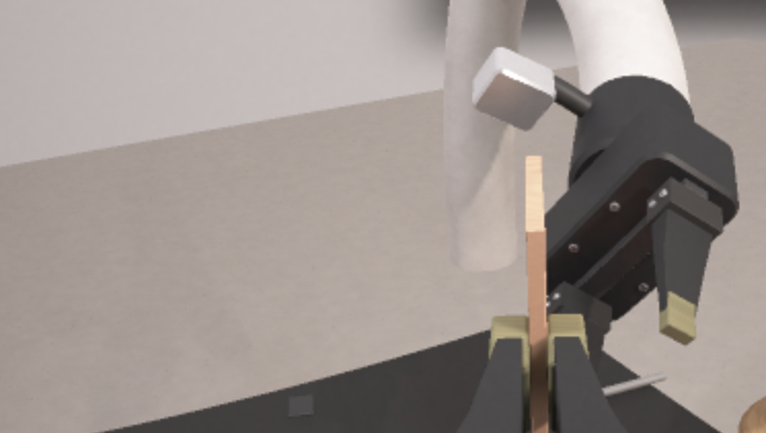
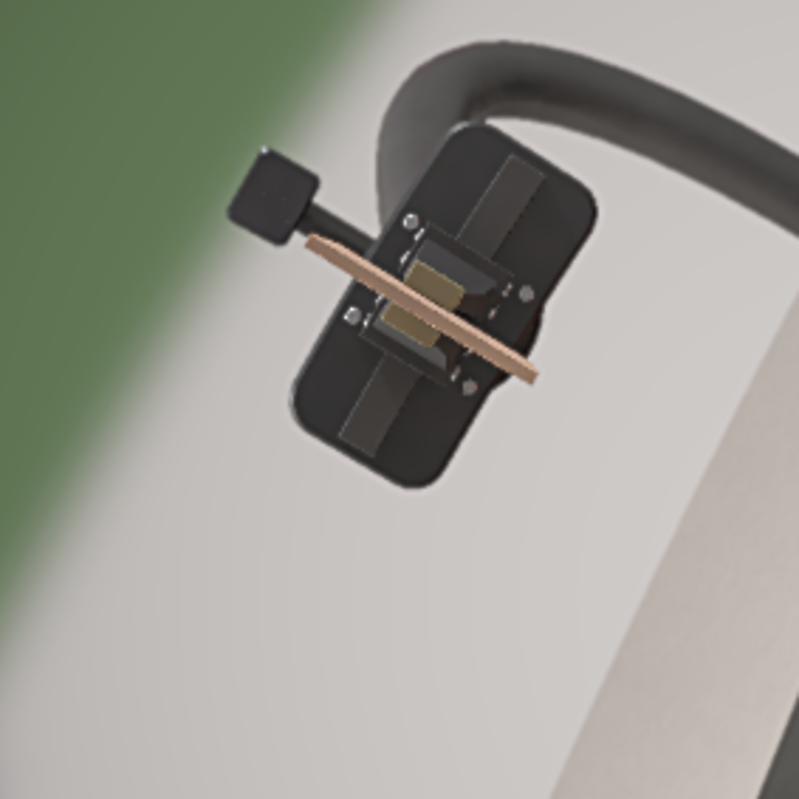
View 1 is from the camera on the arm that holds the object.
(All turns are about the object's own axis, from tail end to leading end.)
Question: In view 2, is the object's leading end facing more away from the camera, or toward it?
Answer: toward
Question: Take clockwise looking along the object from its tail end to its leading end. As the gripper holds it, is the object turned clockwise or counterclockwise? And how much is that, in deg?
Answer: 0.0°
